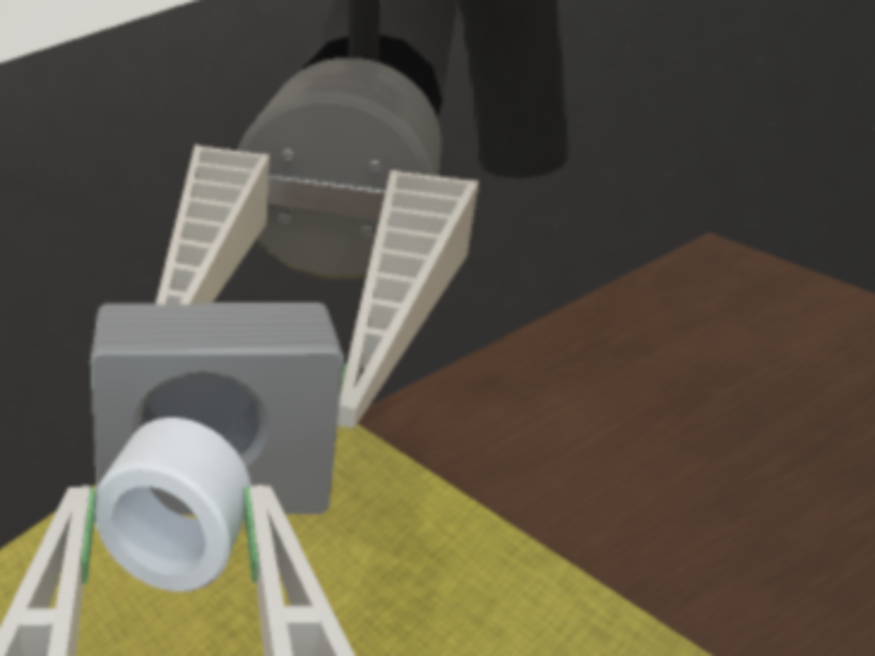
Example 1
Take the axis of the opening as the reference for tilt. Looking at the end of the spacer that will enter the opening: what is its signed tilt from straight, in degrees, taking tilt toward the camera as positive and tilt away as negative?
-7°
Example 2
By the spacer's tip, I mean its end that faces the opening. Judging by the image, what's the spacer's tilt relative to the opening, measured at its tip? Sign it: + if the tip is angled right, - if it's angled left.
21°
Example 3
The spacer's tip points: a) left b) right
b
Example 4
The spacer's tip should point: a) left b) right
a
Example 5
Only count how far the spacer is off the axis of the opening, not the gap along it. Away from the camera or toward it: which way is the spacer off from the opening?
toward
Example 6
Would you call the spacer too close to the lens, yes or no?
Yes
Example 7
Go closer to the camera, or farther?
Farther.
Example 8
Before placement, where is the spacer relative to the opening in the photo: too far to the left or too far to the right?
It's too far to the left.
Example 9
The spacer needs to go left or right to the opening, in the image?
Right
